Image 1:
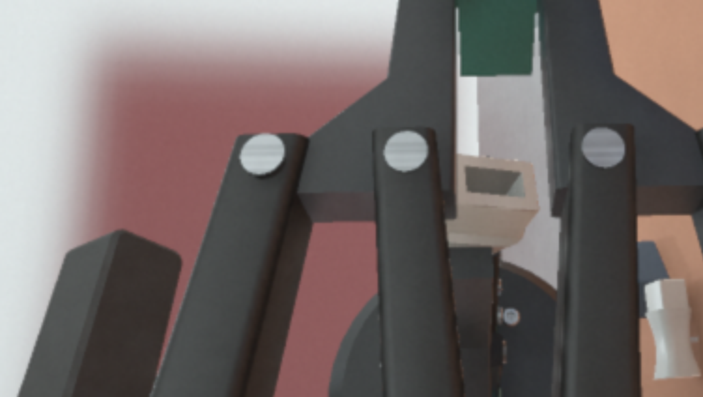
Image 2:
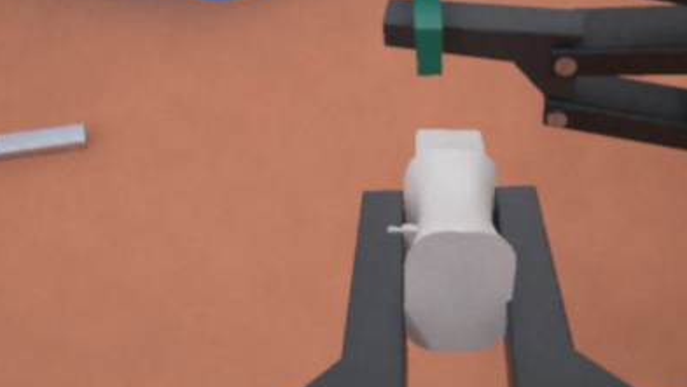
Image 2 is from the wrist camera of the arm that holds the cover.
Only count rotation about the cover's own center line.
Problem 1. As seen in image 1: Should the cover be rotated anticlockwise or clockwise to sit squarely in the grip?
clockwise
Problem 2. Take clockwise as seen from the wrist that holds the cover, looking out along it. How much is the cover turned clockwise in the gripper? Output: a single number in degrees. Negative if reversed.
4
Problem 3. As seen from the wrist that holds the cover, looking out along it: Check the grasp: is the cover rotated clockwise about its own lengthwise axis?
yes
